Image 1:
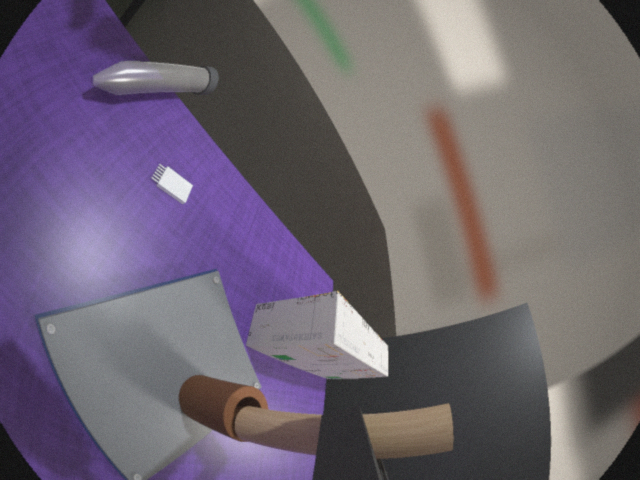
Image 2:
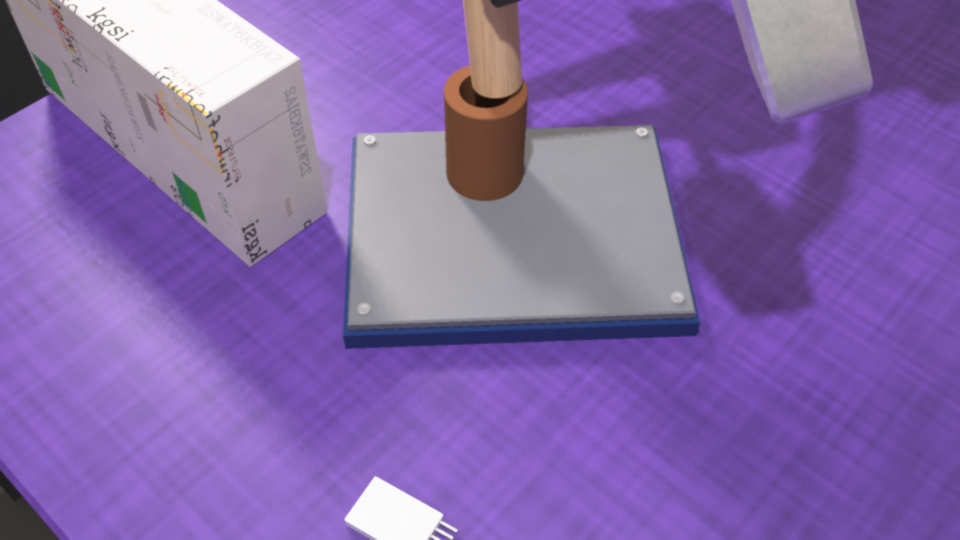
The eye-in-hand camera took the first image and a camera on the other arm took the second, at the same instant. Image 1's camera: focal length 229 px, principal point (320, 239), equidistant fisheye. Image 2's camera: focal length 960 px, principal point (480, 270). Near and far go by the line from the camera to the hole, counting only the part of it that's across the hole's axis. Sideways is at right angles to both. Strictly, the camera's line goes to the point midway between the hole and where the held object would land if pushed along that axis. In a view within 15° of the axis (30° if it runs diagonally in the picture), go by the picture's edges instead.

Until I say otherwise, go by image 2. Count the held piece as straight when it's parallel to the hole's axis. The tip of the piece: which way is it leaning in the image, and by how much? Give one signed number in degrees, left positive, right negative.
-5°
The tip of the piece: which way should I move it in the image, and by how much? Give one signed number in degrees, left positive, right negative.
5°
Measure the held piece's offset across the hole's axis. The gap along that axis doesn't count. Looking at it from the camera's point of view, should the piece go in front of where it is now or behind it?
front
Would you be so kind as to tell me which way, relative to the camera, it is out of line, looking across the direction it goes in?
Away from the camera
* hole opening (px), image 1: (248, 414)
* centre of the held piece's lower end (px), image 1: (248, 423)
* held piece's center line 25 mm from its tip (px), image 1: (296, 432)
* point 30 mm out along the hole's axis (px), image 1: (303, 426)
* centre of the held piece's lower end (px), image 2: (497, 81)
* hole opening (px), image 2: (485, 89)
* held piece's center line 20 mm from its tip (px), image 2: (493, 33)
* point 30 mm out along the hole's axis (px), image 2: (486, 18)
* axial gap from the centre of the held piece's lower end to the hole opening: 2 mm
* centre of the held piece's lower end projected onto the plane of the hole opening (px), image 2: (496, 85)
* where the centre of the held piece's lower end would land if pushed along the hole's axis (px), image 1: (245, 422)
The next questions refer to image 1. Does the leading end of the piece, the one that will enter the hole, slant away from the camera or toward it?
toward
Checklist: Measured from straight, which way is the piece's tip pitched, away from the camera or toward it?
The tip is pitched 3° toward the camera.
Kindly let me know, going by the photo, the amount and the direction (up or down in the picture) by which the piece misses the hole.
Down, 4 mm
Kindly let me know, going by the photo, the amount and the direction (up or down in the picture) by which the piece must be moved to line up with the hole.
Up, 4 mm
